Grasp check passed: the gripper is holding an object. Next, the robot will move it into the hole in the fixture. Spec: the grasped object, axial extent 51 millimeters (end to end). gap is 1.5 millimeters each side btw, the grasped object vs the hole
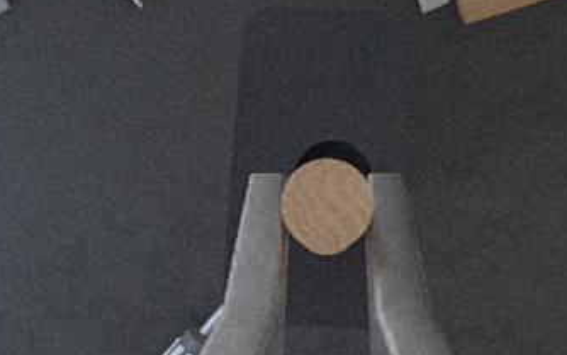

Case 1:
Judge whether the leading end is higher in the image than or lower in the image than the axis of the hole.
Lower
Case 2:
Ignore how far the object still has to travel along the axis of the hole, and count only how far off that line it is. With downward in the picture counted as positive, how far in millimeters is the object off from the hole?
+9 mm
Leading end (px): (327, 222)
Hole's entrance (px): (332, 179)
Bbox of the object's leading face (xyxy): [295, 191, 358, 254]
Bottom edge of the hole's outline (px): (332, 218)
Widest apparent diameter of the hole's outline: 79 px
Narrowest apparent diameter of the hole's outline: 78 px
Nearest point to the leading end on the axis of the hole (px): (332, 179)
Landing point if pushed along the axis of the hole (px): (327, 223)
